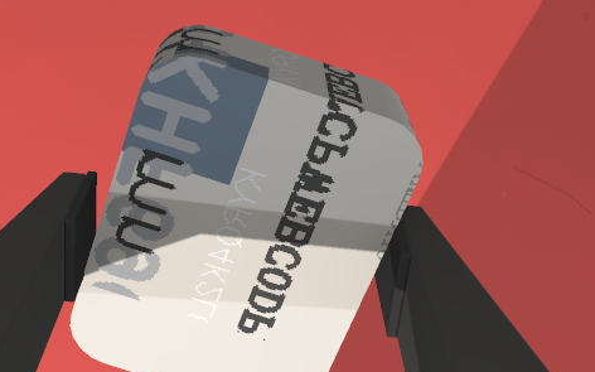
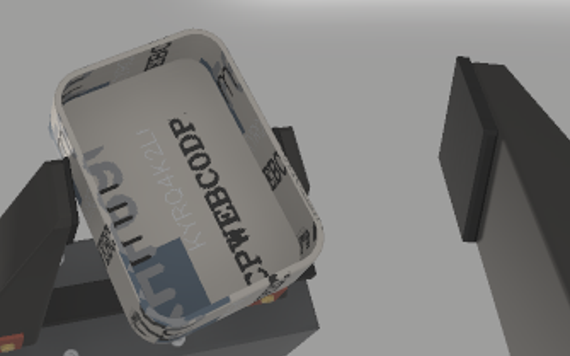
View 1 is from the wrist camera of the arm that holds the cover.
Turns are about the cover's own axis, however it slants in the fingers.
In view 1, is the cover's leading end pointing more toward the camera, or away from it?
Away
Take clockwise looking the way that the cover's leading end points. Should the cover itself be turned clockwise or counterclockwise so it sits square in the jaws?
Counterclockwise
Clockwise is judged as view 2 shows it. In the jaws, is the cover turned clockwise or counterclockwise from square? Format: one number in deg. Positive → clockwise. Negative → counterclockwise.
-14
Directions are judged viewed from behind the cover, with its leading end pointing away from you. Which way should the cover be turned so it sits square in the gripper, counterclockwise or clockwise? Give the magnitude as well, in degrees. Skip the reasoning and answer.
14° counterclockwise
